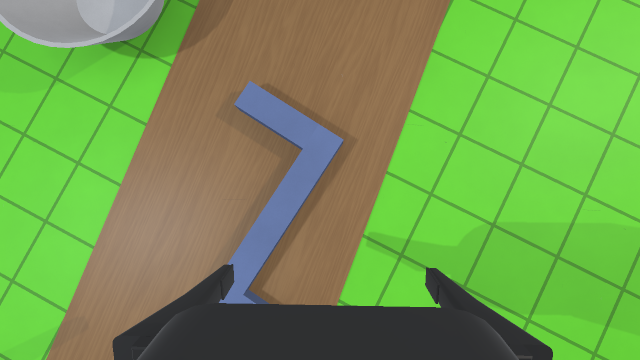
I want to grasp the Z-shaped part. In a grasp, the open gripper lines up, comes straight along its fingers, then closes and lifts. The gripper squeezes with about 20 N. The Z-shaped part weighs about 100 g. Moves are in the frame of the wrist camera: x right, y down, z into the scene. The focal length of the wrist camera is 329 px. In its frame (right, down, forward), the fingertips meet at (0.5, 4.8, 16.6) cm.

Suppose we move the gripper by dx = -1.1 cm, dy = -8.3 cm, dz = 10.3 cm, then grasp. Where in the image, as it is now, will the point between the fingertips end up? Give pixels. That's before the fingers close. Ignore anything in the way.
(312, 137)

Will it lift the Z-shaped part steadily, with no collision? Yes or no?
Yes
